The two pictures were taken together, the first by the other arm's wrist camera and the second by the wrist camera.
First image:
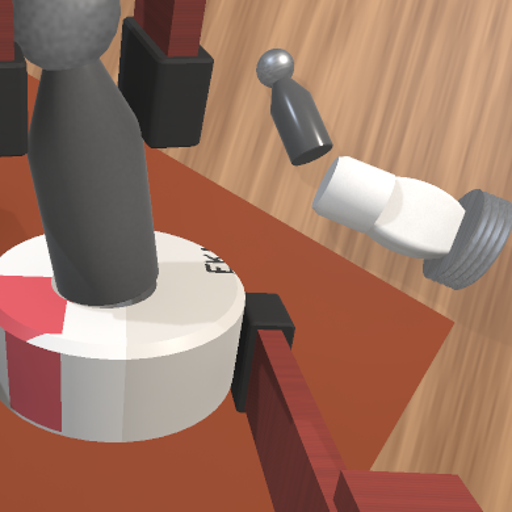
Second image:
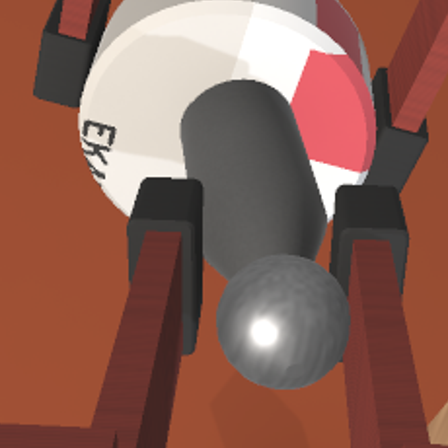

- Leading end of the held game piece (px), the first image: [107, 278]
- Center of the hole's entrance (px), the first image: [103, 281]
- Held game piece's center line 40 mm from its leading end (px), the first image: [72, 72]
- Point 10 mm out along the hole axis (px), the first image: [105, 236]
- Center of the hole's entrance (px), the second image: [238, 134]
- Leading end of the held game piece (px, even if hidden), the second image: [237, 128]
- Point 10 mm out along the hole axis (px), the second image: [236, 165]
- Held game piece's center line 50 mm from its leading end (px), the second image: [283, 323]
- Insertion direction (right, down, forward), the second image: [0.06, -0.63, 0.78]
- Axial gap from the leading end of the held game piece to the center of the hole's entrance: 1.9 mm
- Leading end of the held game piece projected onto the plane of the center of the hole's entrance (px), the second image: [238, 123]
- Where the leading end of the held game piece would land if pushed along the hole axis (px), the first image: [107, 286]
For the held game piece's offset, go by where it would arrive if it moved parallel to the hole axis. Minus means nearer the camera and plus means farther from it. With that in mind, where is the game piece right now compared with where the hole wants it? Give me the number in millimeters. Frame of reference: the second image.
-2.4 mm
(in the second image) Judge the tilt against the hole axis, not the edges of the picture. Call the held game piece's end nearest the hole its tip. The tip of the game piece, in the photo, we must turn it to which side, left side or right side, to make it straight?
right
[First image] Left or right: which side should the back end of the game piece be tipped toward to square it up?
Right
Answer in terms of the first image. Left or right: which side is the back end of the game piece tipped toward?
Left
